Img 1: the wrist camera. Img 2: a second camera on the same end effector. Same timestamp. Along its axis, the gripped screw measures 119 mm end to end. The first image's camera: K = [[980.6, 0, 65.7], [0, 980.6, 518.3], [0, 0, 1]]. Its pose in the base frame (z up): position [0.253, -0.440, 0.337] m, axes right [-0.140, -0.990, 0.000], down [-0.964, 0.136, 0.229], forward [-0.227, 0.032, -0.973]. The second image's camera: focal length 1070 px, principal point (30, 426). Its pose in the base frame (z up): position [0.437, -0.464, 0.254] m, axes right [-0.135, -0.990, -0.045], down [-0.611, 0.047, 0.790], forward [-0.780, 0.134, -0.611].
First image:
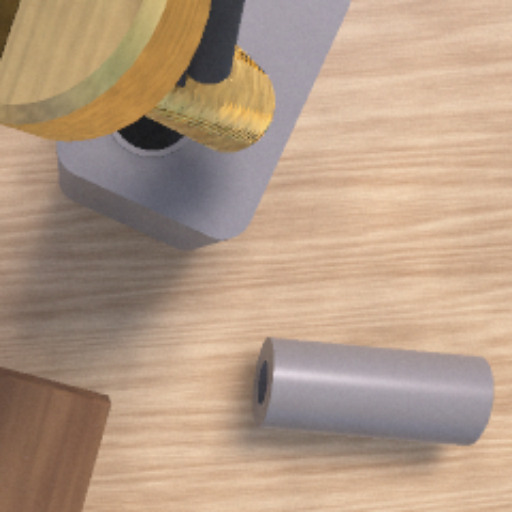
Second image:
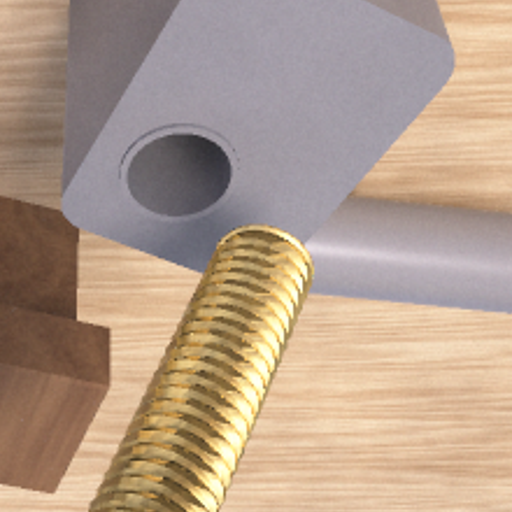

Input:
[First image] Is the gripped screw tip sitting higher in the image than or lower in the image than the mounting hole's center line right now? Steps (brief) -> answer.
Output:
Leading end at (233, 107), mounting hole at (153, 105)
Gap along the axis ≈ 20.1 mm
Pushed straight in, it lands at (219, 122)
Its miss has a component of 17.0 px toward the bottom of the picture
Scale that way ≈ 4.34 px/mm
Offset = 17.0 / 4.34 = 3.9 mm
=> lower
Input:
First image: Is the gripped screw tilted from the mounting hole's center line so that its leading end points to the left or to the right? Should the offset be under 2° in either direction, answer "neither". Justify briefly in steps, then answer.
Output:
Leading end at (233, 107)
50 mm back along its center line: (174, 64)
If it were straight, that would be at (279, 57)
The difference has a component of 102.3 px to the left
At about 5.58 px/mm, that's 102.3 / 5.58 = 18.3 mm
Its rear end leans asin(18.3 / 50) = 21° that way, so its leading end points to the right
=> right
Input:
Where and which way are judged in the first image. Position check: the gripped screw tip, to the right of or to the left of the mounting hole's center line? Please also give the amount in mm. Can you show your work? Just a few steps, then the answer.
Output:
Leading end at (233, 107), mounting hole at (153, 105)
Gap along the axis ≈ 20.1 mm
Pushed straight in, it lands at (219, 122)
Its miss has a component of 67.0 px to the right
Scale that way ≈ 4.06 px/mm
Offset = 67.0 / 4.06 = 16.5 mm
=> 16.5 mm right
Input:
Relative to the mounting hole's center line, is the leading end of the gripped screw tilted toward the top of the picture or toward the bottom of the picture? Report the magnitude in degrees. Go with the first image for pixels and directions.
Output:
1° up
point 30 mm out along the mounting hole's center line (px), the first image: (165, 79)
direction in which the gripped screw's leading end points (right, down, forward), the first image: [0.37, -0.22, 0.90]
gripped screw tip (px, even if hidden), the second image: (265, 261)
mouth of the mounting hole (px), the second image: (178, 176)
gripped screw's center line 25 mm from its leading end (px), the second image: (226, 349)
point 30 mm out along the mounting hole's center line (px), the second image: (185, 280)
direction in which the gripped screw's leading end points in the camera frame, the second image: [0.41, -0.73, 0.55]
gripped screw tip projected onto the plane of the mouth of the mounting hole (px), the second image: (256, 194)
